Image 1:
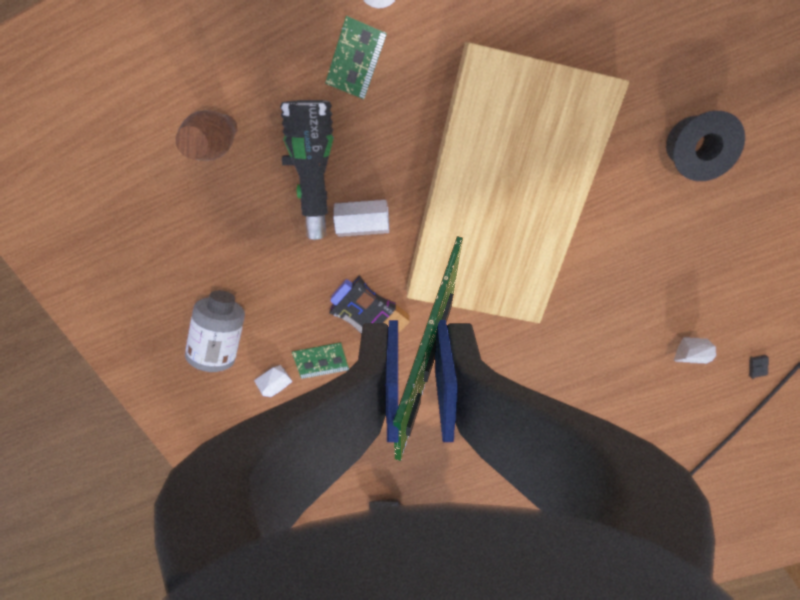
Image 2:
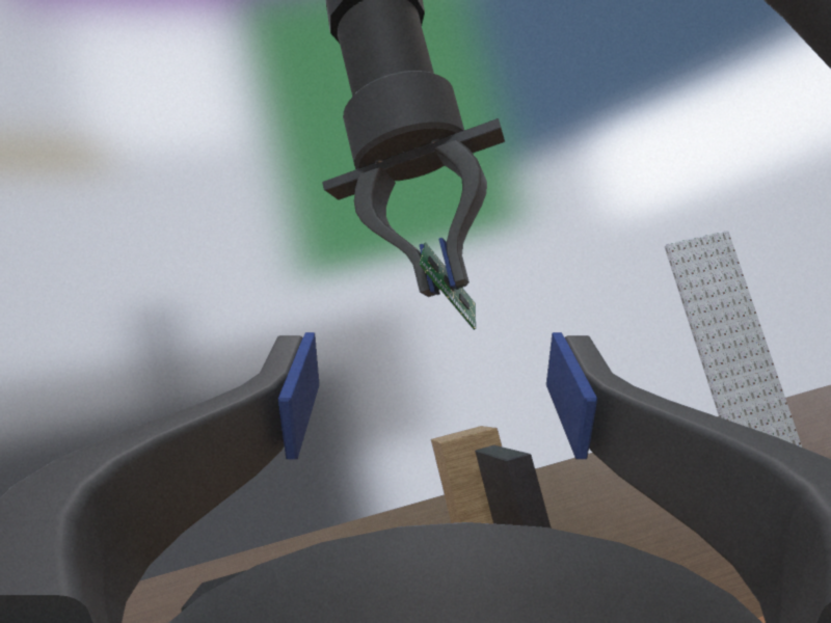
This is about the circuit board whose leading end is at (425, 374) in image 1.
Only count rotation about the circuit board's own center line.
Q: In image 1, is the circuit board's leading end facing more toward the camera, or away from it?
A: Away
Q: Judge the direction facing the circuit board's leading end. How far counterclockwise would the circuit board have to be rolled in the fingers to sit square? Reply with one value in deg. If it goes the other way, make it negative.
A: -18
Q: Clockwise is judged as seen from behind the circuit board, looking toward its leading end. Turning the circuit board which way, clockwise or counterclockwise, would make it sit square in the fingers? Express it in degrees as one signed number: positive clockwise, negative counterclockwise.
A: -18
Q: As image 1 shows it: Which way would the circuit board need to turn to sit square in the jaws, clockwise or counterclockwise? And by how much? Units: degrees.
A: 18° counterclockwise
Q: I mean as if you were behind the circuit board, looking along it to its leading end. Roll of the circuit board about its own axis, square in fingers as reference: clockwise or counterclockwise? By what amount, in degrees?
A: 18° clockwise
